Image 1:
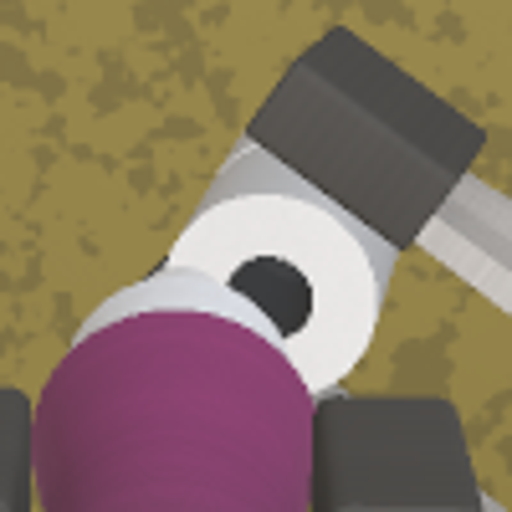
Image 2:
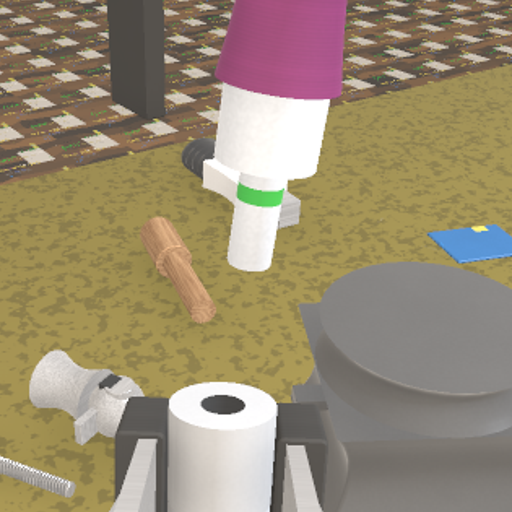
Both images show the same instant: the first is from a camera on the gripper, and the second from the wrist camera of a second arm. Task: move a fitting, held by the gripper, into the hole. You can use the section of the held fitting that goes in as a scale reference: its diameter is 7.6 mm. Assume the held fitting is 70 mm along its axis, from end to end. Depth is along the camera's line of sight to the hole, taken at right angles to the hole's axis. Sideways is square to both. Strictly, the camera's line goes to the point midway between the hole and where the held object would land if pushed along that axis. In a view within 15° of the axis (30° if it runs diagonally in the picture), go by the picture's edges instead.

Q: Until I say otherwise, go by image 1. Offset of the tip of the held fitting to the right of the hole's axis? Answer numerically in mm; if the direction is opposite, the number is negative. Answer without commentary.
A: -6.1

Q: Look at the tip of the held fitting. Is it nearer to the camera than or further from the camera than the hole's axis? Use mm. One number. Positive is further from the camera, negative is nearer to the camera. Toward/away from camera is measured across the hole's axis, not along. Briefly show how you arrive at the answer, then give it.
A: Image 1: tip at (181, 311), hole at (268, 298)
Image 2: tip at (248, 262), hole at (222, 404)
Let g be the gap along the axis, d the offset away from image 1's camera, and s the offset to the right in image 1
s ≈ -6.1 mm
In image 1 it looks 3.7 mm out along the axis: 0.34 g + 0.94 d + 0.04 s = 3.7
In image 2 it looks 24.5 mm out along the axis: 0.9 g - 0.07 d - 0.43 s = 24.5
Solving: g = 24.0 mm, d = -4.5 mm
Final answer: -4.5

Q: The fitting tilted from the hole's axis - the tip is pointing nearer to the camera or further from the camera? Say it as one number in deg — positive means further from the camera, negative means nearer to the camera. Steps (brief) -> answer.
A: Tip at (181, 311)
30 mm back along its center line: (175, 446)
If it were straight, that would be at (105, 449)
The difference has a component of 31.6 px nearer to the camera
At about 13.48 px/mm, that's 31.6 / 13.48 = 2.3 mm
Its rear end leans asin(2.3 / 30) = 4° that way, so its tip points further from the camera
Final answer: +4

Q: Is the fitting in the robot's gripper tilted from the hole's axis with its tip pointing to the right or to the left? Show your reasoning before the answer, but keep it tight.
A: Tip at (181, 311)
30 mm back along its center line: (175, 446)
If it were straight, that would be at (105, 449)
The difference has a component of 61.3 px to the right
At about 14.72 px/mm, that's 61.3 / 14.72 = 4.2 mm
Its rear end leans asin(4.2 / 30) = 8° that way, so its tip points to the left
Final answer: Left
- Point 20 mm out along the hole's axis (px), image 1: (234, 375)
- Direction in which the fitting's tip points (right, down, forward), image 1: [0.03, -0.27, 0.96]
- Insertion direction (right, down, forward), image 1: [0.19, -0.28, 0.94]
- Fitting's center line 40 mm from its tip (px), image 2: (288, 16)
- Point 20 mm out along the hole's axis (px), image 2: (227, 296)
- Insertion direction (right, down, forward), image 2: [-0.03, 0.92, 0.38]
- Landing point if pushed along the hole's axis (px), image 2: (242, 389)
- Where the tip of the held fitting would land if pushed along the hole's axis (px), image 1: (228, 225)
